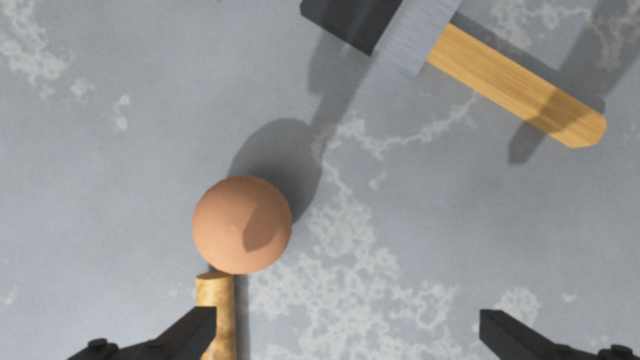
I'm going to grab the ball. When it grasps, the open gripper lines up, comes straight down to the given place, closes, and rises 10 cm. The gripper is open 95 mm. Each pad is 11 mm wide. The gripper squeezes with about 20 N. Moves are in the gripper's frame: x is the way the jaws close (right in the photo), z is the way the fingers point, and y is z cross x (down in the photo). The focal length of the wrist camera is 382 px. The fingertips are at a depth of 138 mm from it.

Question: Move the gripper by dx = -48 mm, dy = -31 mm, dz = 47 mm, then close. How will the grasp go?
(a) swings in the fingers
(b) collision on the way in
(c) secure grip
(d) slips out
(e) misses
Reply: c

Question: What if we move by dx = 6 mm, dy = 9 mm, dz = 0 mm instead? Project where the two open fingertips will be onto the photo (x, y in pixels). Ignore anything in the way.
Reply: (233, 347) and (496, 350)
